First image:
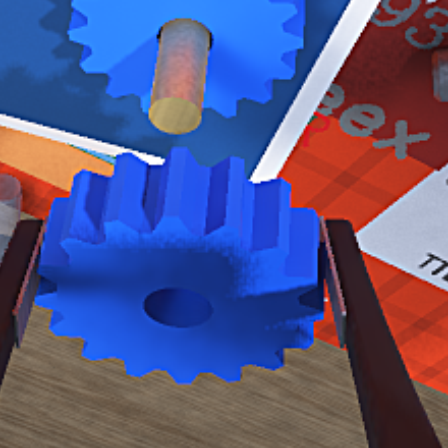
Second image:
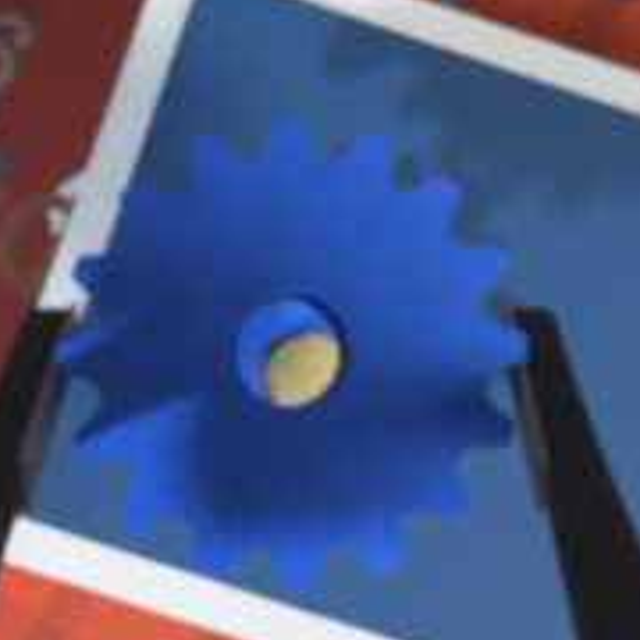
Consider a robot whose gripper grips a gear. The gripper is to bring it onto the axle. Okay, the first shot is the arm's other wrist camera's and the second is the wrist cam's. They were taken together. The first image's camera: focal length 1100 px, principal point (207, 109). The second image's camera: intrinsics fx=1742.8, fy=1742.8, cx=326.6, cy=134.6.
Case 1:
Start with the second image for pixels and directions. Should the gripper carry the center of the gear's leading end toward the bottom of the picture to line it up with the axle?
yes

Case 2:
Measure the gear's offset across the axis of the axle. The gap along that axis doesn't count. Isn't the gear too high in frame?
Yes

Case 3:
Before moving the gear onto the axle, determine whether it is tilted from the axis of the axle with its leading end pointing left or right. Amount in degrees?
0°

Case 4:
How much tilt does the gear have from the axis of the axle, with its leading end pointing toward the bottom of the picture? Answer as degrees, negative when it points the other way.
0
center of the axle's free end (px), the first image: (174, 115)
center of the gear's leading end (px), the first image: (185, 240)
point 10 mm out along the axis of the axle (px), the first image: (169, 158)
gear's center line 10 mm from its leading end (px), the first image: (179, 292)
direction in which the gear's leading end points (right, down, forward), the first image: [0.08, -0.71, 0.70]
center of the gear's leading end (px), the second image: (286, 353)
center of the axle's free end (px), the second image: (310, 374)
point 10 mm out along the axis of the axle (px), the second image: (316, 374)
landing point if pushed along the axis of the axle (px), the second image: (274, 356)
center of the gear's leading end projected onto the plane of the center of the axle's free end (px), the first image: (198, 125)
